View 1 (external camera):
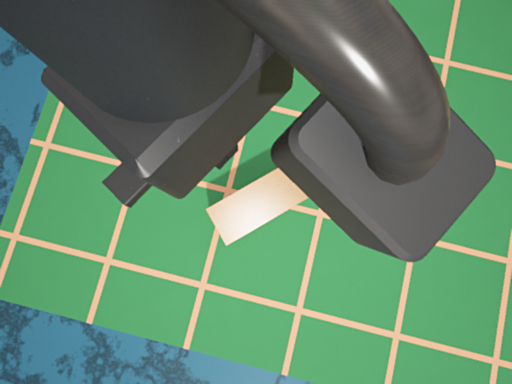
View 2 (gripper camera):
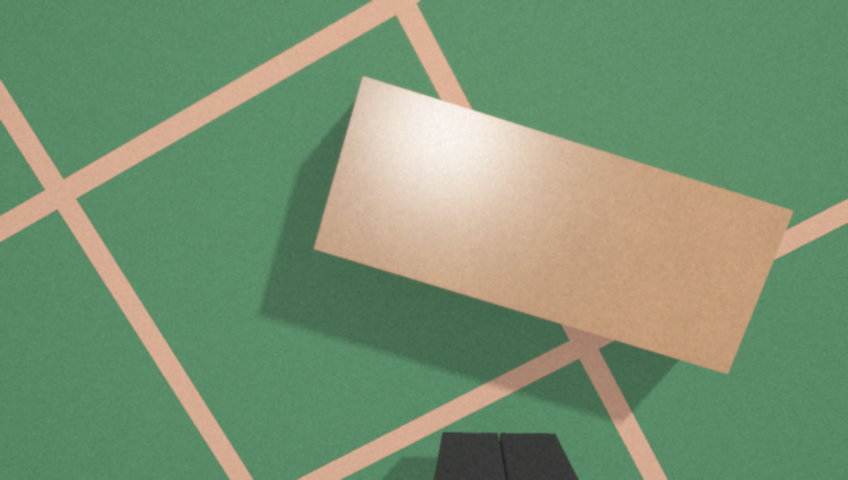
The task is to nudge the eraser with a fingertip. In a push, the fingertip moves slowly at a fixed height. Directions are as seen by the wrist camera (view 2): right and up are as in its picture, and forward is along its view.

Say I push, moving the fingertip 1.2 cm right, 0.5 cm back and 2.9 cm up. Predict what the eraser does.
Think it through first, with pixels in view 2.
The push goes from (498, 459) to (587, 266).
In view 2, it goes mostly up.
The center of mass is at (544, 222).
The push's line passes right of the center of mass.
Pushing up, right of the center of mass, turns it counterclockwise.
Answer: It slides, and turns counterclockwise by about 20° (seen from above).

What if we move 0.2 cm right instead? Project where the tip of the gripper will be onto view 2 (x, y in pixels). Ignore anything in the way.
(511, 459)
